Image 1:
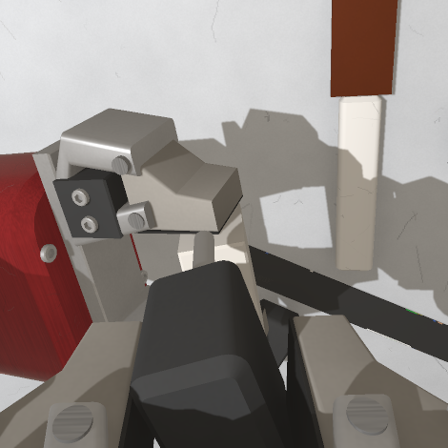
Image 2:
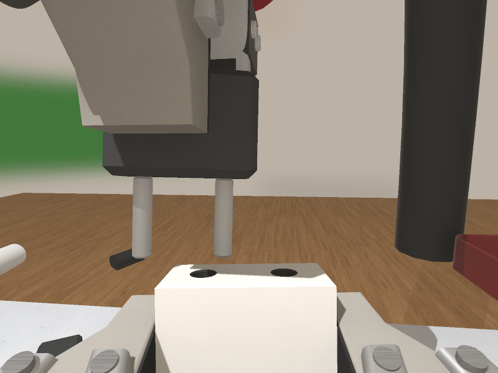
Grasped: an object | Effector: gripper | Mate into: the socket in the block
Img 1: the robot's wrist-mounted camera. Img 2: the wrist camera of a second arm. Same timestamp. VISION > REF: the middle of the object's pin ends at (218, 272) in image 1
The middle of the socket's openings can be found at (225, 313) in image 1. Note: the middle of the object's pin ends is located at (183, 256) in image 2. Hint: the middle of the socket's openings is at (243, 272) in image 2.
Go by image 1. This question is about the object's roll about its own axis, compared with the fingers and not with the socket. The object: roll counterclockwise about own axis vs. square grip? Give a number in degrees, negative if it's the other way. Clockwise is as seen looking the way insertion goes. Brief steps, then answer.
Across its tip, its midline runs from (209, 274) to (227, 269)
Square in the fingers, that would run from (209, 272) to (227, 271)
So it's rolled about 17° counterclockwise
Answer: 17
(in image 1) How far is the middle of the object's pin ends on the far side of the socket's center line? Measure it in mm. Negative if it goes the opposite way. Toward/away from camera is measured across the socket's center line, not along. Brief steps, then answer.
Image 1: tip at (218, 272), socket at (225, 313)
Image 2: tip at (183, 256), socket at (243, 272)
Let g be the gap along the axis, d the offset away from image 1's camera, and s the offset to the right in image 1
s ≈ -1.3 mm
In image 1 it looks -8.9 mm out along the axis: 0.63 g + 0.78 d + 0.01 s = -8.9
In image 2 it looks 4.1 mm out along the axis: 0.95 g - 0.06 d + 0.29 s = 4.1
Solving: g = 3.8 mm, d = -14.5 mm
Answer: -14.5
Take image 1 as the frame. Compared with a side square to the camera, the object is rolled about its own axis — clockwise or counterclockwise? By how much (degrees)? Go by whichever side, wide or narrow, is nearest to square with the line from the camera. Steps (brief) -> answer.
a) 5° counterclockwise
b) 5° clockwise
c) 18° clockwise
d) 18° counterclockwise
Across its tip, its midline runs from (209, 274) to (227, 269)
Square to the camera, that would run from (209, 272) to (227, 271)
So it's rolled about 18° counterclockwise
Answer: d
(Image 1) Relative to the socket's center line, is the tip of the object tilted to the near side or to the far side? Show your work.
Tip at (218, 272)
30 mm back along its center line: (221, 383)
If it were straight, that would be at (220, 378)
The difference has a component of 4.8 px to the far side
At about 4.7 px/mm, that's 4.8 / 4.7 = 1.0 mm
Its tail end leans asin(1.0 / 30) = 2° that way, so its tip points to the near side
Answer: Near side
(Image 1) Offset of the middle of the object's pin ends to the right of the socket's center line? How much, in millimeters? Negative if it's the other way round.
-1.3
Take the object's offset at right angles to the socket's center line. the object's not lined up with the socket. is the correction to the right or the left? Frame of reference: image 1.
to the right
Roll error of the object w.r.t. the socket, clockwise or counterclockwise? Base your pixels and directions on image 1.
Counterclockwise
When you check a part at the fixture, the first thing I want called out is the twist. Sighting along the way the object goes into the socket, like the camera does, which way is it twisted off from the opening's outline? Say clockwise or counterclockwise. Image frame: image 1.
counterclockwise
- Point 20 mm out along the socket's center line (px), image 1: (227, 378)
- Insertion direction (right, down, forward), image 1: [0.01, -0.35, 0.94]
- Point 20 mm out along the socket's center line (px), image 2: (242, 188)
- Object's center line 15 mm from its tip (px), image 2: (184, 193)
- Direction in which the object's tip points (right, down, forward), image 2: [-0.02, 1.00, 0.01]
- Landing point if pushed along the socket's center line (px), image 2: (183, 272)
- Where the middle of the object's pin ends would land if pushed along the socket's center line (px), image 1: (218, 262)
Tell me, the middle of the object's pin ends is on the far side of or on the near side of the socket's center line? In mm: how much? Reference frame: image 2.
3.0 mm to the far side
